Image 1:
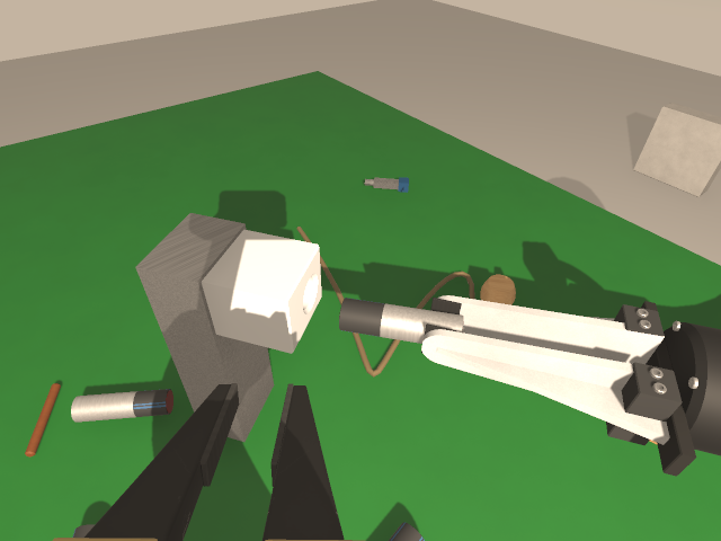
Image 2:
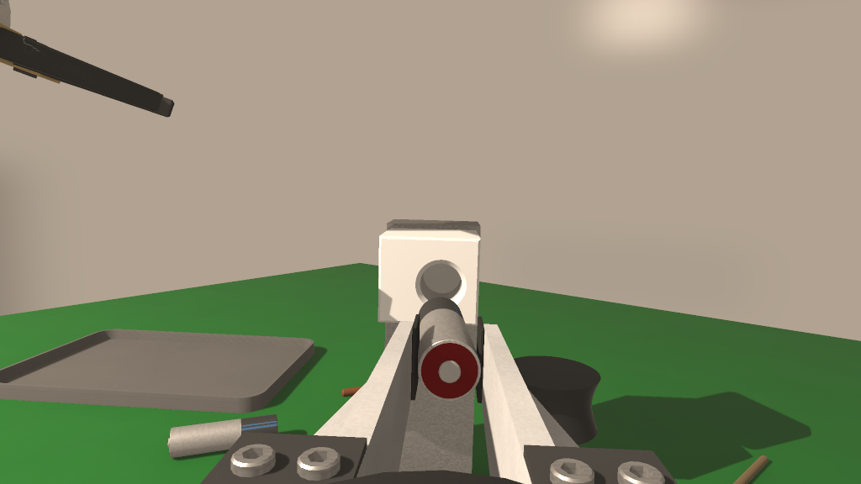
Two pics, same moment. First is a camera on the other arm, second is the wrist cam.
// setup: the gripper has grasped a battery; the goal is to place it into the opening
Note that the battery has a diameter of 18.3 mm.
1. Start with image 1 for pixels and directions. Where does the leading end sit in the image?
(342, 313)
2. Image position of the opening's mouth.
(310, 293)
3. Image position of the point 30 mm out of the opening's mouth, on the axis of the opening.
(363, 305)
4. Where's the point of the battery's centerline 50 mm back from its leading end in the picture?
(433, 328)
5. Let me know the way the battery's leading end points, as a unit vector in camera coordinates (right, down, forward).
[-0.98, -0.14, 0.17]
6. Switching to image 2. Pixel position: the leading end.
(439, 318)
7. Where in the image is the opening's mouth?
(440, 285)
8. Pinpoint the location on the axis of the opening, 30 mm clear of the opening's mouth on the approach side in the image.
(439, 299)
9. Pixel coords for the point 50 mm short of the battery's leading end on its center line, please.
(446, 355)
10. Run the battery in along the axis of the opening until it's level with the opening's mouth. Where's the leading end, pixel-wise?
(440, 308)
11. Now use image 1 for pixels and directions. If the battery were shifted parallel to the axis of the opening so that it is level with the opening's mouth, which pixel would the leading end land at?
(311, 306)
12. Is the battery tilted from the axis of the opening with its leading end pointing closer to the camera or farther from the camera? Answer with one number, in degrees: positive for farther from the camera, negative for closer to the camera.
-1.4
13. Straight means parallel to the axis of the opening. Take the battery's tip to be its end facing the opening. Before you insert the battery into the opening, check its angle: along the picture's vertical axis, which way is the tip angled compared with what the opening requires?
Down
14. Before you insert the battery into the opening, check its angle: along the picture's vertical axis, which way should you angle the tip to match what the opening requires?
Up
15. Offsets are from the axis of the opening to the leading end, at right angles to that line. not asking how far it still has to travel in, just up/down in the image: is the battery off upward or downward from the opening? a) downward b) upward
a
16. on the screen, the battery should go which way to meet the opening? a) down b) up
b
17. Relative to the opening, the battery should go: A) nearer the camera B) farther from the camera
A
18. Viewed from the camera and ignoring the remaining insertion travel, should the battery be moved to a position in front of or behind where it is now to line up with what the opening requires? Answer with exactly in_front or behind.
in_front
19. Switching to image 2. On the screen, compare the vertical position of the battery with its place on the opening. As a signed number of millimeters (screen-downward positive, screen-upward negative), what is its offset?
+10.6 mm
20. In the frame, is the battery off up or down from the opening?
down
